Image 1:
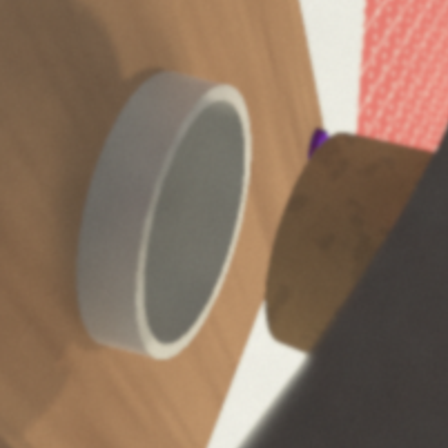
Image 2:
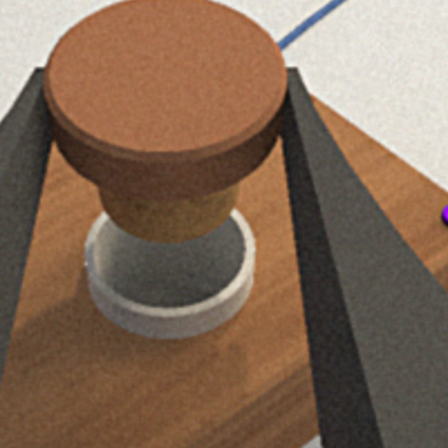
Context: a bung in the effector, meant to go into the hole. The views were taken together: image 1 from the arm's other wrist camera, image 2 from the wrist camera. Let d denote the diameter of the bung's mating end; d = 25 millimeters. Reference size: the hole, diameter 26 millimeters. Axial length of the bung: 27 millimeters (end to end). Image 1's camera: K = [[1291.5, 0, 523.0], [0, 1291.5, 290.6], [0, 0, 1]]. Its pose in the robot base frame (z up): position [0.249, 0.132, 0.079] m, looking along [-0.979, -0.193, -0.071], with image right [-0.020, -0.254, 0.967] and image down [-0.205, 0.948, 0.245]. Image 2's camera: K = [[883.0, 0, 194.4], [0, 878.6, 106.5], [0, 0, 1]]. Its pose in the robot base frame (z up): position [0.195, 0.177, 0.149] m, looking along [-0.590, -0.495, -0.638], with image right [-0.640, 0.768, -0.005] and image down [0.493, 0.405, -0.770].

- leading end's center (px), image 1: (315, 238)
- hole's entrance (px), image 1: (198, 223)
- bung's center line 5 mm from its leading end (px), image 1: (359, 252)
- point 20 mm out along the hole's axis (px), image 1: (384, 270)
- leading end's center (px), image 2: (169, 185)
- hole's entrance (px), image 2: (169, 246)
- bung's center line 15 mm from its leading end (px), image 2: (167, 123)
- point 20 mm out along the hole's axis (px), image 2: (166, 161)
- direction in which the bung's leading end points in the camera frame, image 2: [0.00, 0.70, 0.72]
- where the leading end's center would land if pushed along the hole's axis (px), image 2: (170, 233)
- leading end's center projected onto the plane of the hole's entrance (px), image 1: (210, 211)

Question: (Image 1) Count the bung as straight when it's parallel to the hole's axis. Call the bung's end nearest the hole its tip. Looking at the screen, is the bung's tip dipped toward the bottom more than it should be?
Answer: No

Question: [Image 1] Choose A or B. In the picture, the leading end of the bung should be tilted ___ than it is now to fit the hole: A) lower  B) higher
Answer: A

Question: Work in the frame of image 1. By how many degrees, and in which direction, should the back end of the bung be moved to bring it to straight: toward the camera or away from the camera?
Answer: 5°, away from the camera

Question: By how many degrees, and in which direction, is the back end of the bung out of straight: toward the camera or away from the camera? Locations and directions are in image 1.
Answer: 5°, toward the camera

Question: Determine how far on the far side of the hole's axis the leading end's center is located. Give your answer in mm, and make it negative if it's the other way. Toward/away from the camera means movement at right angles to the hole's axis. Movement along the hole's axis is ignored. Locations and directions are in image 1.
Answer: 3

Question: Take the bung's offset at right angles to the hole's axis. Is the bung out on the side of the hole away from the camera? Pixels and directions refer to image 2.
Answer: Yes

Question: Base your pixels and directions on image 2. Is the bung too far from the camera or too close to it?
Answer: Too far from the camera, by 3 mm.
